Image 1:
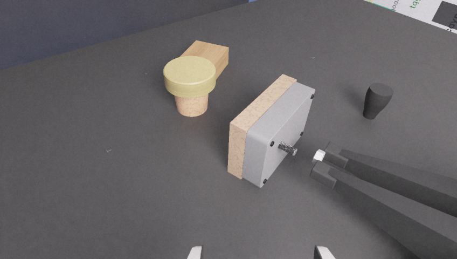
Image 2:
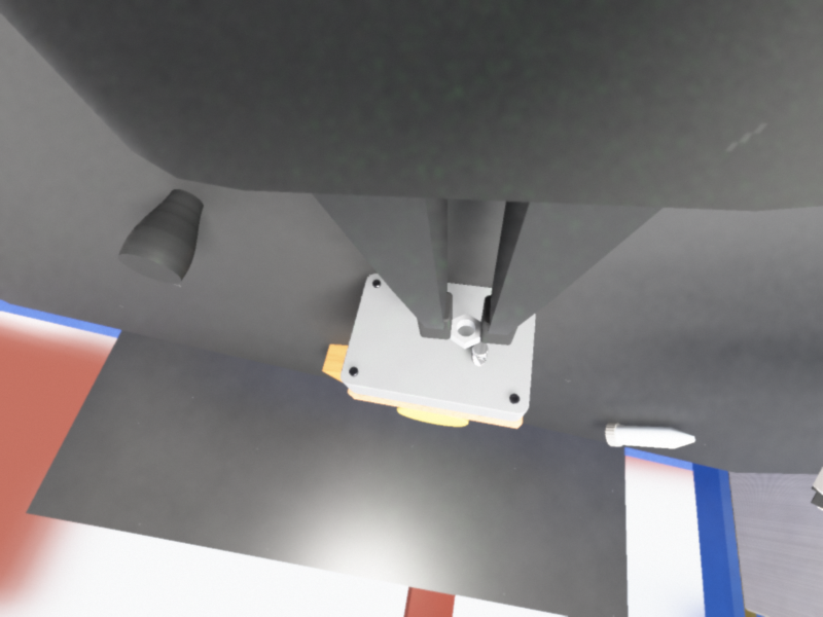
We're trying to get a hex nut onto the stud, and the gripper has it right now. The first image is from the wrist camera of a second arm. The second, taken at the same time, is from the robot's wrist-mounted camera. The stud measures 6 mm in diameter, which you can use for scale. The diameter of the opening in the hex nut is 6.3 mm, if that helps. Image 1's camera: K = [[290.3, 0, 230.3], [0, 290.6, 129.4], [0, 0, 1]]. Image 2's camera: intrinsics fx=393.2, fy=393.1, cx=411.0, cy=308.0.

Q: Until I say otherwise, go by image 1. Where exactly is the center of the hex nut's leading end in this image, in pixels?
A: (315, 155)
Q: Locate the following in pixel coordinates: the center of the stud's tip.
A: (295, 152)
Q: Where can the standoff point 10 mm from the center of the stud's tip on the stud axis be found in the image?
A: (308, 159)
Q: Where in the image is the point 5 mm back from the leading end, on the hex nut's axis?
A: (321, 159)
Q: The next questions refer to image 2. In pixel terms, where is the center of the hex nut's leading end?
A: (465, 333)
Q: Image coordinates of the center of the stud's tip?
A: (480, 348)
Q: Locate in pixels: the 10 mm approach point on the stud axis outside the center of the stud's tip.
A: (482, 339)
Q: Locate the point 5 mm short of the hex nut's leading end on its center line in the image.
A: (465, 328)
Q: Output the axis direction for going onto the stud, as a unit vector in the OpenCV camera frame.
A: [0.10, 0.42, 0.90]
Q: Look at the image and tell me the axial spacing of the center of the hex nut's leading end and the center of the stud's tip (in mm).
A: 12.5 mm
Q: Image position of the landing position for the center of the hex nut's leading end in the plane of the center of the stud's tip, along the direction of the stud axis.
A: (465, 345)
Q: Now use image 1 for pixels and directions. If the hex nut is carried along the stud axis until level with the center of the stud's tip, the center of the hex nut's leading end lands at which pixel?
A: (299, 147)
